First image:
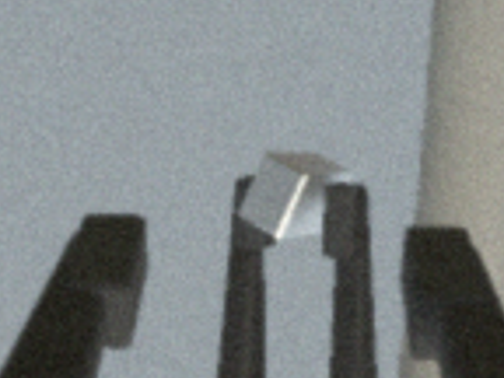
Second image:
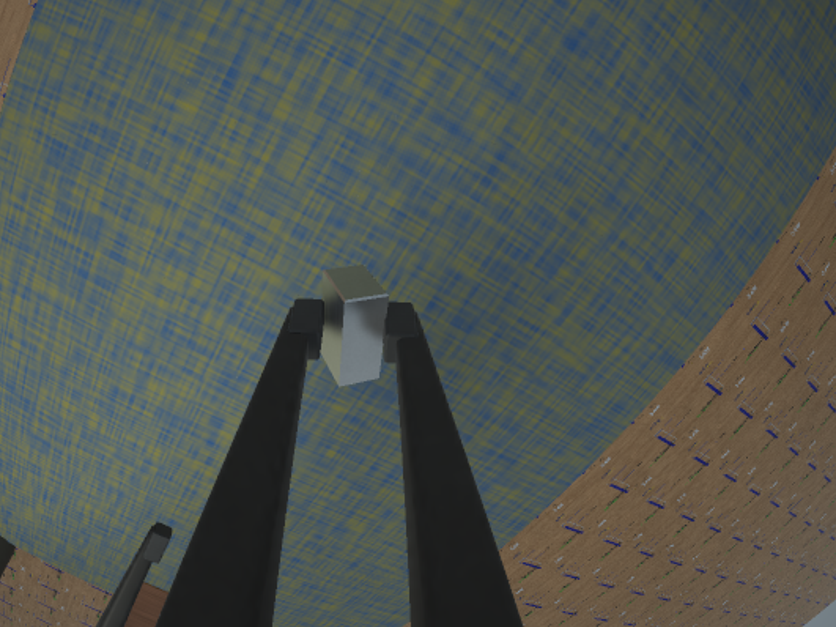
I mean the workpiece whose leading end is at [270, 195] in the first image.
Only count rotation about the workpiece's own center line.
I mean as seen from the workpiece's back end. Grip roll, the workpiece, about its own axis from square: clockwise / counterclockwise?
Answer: Counterclockwise
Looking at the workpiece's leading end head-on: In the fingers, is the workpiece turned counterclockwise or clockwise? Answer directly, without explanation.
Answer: Clockwise
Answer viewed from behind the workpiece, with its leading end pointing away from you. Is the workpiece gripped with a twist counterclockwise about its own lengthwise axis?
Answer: Yes
